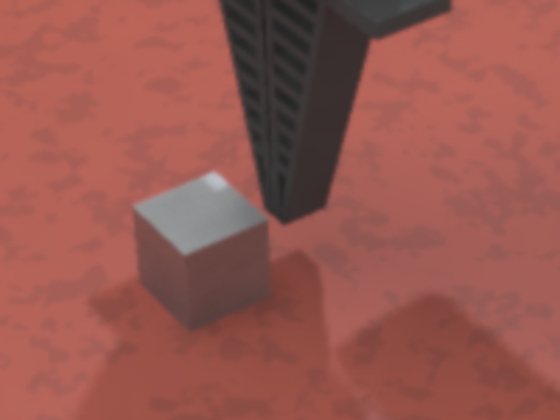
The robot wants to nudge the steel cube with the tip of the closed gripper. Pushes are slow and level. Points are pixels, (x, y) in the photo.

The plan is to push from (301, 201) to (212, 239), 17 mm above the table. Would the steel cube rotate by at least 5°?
No

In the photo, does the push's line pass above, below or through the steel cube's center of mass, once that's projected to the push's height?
Through it

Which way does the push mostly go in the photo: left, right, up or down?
left
